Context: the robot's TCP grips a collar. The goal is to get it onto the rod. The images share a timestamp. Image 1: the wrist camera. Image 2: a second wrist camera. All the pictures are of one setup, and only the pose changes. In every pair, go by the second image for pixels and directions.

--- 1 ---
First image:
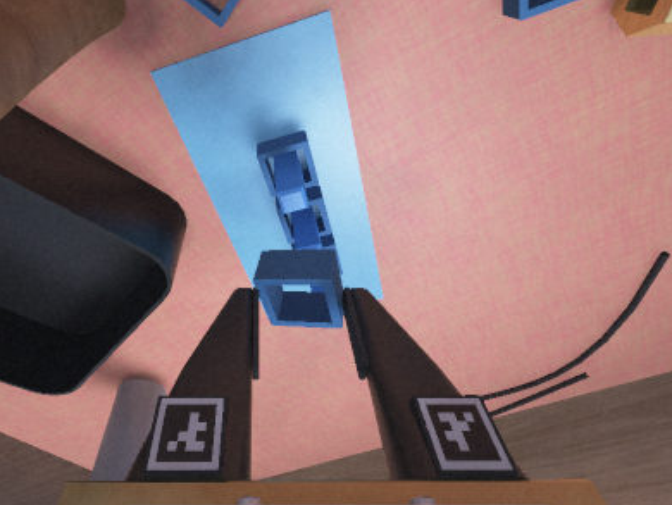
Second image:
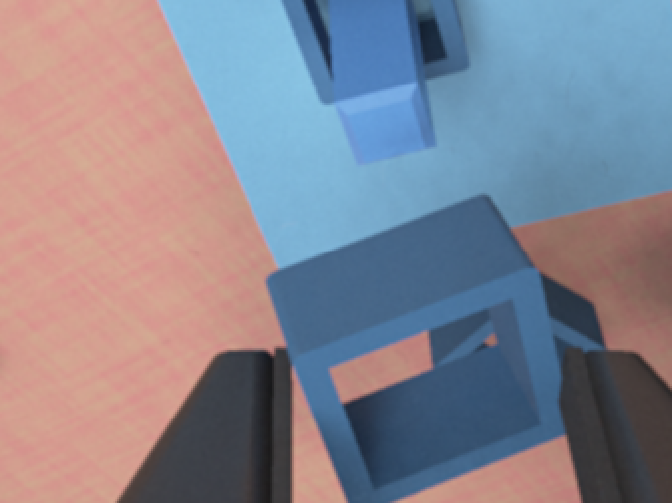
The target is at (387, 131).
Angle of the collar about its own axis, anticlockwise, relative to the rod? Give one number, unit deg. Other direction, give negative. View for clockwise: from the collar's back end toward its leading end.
-3

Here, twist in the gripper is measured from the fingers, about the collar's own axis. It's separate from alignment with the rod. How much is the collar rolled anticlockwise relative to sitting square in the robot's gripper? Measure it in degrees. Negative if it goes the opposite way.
16

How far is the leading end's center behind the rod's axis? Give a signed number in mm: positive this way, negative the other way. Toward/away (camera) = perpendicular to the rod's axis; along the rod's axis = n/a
-4.5
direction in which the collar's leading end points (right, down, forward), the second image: [-0.23, -0.49, 0.84]
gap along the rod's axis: 41.0 mm

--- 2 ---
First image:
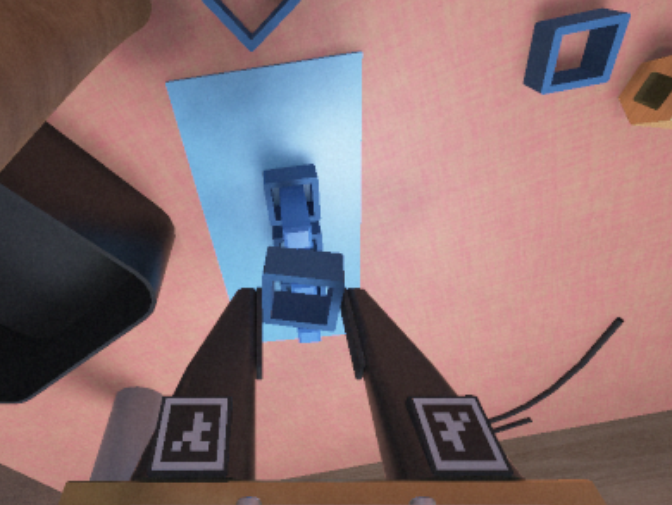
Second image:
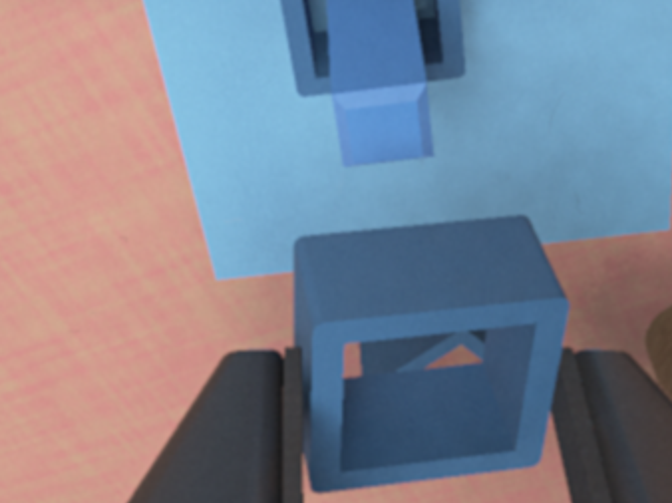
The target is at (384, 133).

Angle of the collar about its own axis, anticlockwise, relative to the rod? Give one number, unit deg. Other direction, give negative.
-9

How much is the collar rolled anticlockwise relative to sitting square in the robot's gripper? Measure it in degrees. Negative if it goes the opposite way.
0

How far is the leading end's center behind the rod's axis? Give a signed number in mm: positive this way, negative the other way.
5.9
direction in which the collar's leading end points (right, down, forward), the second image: [-0.15, -0.55, 0.82]
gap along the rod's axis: 26.6 mm

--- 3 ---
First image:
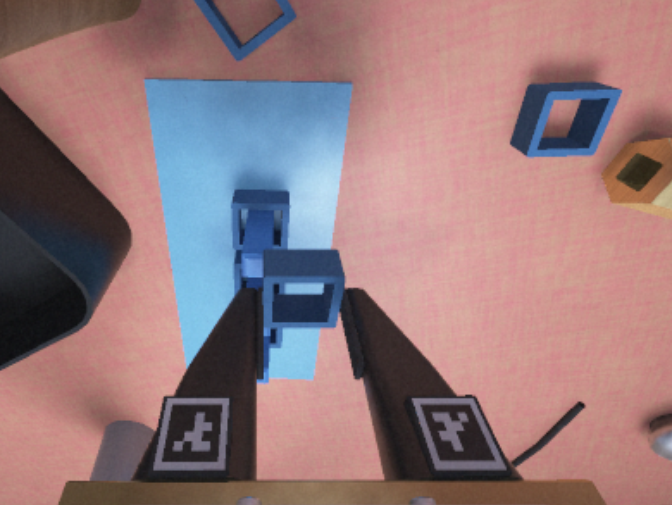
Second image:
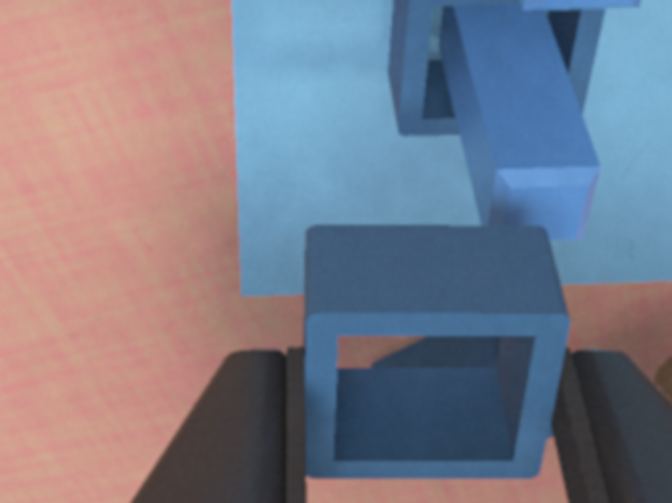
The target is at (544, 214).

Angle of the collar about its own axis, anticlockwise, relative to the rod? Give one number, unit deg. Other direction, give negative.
0

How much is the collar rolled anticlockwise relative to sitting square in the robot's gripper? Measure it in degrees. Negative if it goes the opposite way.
0

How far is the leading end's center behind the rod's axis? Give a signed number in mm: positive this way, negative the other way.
1.1
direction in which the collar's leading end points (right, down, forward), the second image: [0.00, -0.58, 0.82]
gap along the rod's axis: 9.5 mm
